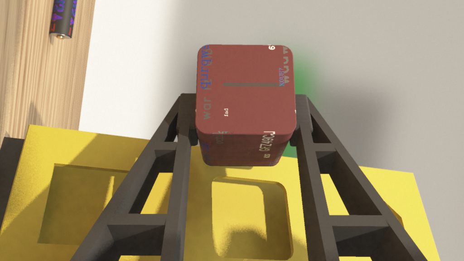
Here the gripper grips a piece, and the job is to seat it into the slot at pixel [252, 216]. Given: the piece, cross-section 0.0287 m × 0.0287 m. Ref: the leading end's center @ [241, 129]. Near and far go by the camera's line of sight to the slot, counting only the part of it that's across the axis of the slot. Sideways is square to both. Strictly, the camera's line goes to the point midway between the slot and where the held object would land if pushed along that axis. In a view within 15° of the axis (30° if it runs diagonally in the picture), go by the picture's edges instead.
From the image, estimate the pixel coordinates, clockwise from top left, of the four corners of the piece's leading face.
[204, 94], [277, 95], [280, 166], [202, 166]
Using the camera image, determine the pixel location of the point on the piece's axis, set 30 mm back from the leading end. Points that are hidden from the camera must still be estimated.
[244, 97]
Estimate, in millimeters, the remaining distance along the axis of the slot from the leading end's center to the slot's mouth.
8.0 mm
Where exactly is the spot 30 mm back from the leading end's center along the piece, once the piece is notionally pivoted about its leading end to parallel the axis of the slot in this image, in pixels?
[272, 81]
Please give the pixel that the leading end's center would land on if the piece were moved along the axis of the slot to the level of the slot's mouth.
[234, 139]
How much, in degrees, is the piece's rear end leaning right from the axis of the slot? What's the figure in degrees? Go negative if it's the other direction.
-6
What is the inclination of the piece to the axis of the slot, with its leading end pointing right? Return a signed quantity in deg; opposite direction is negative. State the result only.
6
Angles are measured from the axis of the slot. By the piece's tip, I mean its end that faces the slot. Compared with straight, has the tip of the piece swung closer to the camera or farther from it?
farther
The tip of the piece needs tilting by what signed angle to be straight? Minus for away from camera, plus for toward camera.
+21°
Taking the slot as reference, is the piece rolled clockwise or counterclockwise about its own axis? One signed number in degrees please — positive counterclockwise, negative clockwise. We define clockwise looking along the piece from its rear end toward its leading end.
0
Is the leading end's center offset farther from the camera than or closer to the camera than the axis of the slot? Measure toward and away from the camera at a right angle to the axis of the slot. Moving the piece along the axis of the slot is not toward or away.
Farther
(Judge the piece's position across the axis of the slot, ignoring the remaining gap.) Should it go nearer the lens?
Yes
